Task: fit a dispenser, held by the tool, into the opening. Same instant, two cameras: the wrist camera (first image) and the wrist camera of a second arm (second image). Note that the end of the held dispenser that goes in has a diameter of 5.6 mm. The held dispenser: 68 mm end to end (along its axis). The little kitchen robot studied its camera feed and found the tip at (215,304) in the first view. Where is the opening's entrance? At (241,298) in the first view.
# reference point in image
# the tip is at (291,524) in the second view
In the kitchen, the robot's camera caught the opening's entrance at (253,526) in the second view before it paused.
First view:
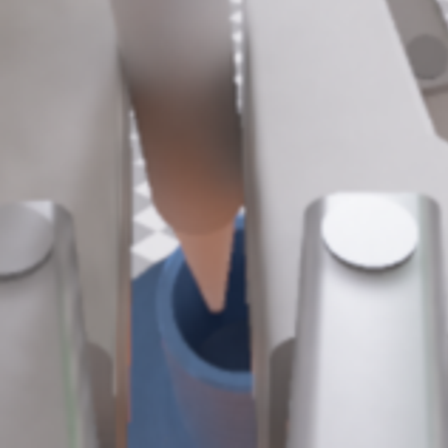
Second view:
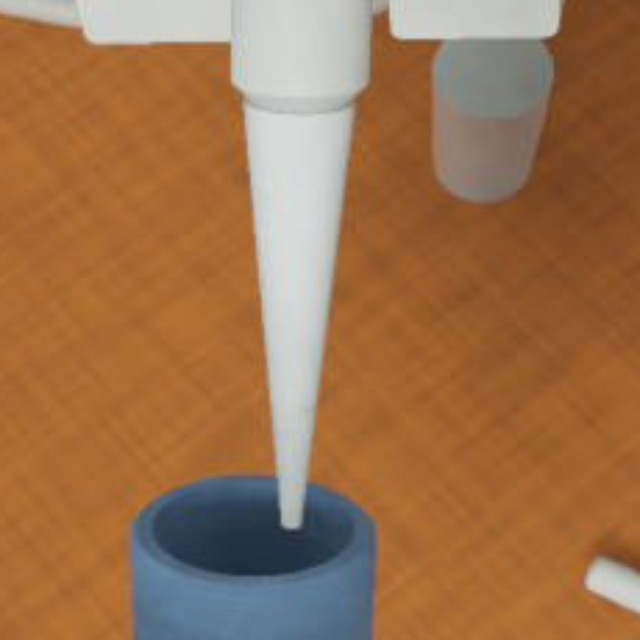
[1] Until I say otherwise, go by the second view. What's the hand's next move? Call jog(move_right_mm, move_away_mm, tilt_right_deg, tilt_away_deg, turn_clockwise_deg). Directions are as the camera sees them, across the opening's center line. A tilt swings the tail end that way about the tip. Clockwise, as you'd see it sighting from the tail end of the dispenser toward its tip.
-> jog(-2.2, 0.0, 0, 0, 0)
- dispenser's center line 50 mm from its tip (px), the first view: (173,24)
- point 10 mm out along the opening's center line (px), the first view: (237,256)
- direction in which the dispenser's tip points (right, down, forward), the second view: [0.00, 0.87, 0.49]
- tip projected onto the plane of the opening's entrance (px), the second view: (291,526)
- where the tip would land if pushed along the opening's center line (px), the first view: (215,304)

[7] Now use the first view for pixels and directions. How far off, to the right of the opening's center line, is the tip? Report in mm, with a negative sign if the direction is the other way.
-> -2.2

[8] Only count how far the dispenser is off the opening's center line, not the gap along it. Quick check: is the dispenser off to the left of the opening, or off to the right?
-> It's off to the left.
